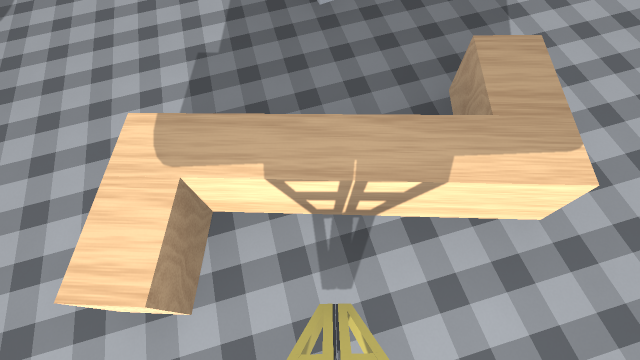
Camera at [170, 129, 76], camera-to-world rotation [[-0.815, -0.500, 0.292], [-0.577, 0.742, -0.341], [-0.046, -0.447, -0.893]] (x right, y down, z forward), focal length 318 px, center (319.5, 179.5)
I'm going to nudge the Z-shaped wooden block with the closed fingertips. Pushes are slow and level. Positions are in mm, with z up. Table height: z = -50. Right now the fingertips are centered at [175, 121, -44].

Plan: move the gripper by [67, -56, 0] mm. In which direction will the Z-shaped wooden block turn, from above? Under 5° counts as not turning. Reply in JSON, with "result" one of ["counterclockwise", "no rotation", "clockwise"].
{"result": "clockwise"}
